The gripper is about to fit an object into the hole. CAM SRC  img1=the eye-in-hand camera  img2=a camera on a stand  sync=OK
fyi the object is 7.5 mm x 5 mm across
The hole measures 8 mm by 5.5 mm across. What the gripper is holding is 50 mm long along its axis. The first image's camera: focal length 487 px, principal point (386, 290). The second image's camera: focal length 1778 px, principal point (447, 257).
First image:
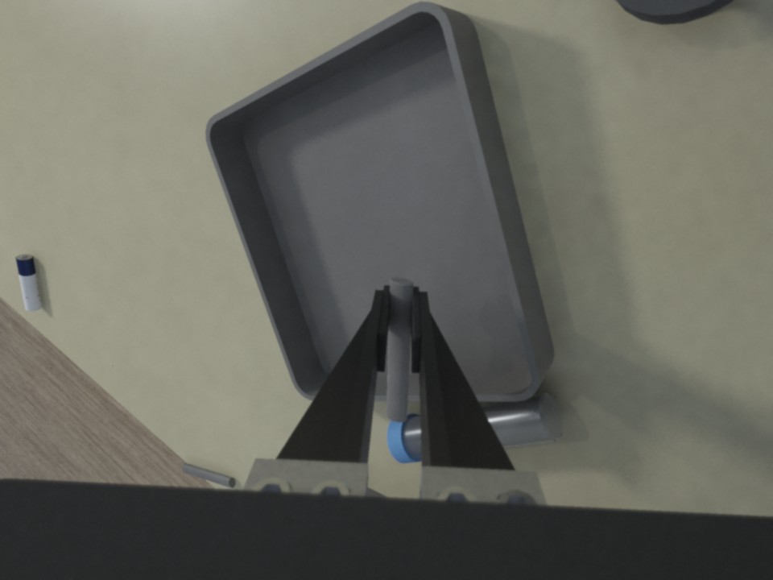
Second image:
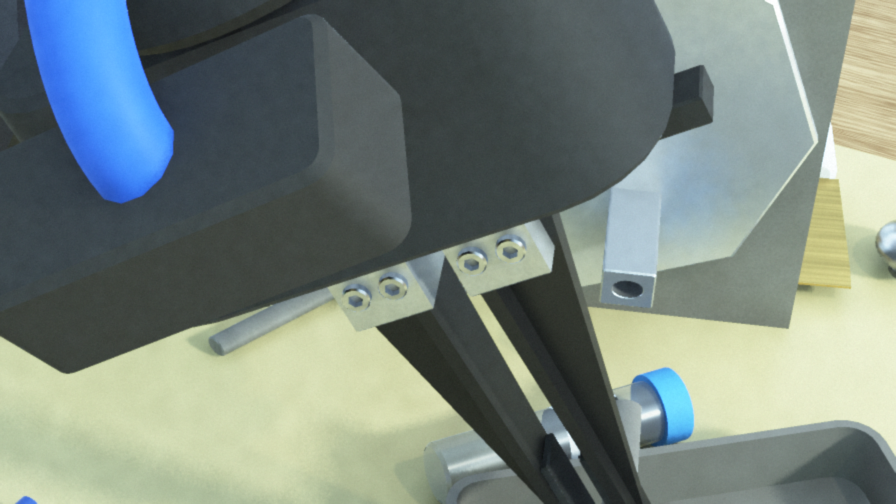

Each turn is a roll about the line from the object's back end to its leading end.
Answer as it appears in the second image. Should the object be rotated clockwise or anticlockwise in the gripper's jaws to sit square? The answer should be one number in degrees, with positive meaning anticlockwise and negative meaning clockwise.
29

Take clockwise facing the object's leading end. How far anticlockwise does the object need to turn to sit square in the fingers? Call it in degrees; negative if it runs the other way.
-29

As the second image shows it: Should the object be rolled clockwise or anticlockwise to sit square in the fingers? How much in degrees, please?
29° anticlockwise

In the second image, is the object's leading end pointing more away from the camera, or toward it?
away

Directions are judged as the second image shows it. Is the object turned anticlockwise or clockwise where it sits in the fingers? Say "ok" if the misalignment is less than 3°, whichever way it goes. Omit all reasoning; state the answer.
clockwise
